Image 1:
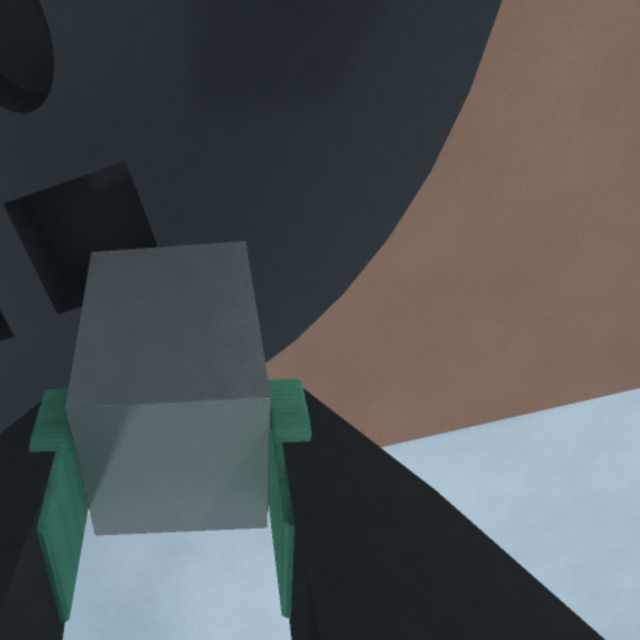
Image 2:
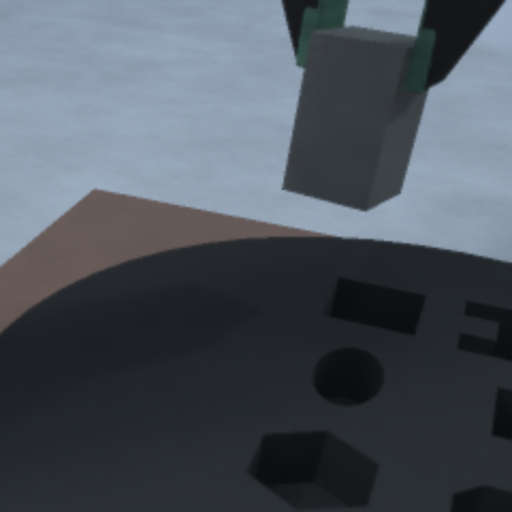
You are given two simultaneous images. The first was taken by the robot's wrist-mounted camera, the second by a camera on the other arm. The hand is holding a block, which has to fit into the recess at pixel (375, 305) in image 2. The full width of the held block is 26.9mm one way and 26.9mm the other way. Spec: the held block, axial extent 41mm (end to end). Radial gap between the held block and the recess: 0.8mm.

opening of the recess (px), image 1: (89, 243)
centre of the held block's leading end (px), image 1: (173, 310)
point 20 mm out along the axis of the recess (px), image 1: (76, 284)
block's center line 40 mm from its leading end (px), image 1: (174, 467)
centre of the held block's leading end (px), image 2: (341, 191)
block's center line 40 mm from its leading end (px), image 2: (376, 40)
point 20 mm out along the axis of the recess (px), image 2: (391, 244)
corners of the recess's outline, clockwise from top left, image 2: (339, 277), (426, 295), (415, 335), (321, 315)
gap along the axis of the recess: 30 mm
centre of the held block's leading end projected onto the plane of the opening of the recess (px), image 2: (322, 284)
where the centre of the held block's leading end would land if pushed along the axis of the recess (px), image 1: (176, 244)

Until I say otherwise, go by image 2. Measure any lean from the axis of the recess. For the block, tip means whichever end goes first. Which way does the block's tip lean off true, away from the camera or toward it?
Toward

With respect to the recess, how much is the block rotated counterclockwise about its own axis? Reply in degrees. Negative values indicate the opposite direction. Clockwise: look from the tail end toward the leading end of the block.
-14.7

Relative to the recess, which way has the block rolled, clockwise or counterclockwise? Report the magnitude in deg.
clockwise, 14.7 degrees

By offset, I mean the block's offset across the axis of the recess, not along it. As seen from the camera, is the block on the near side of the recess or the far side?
far

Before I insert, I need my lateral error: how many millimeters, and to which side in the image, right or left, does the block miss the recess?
18 mm, left
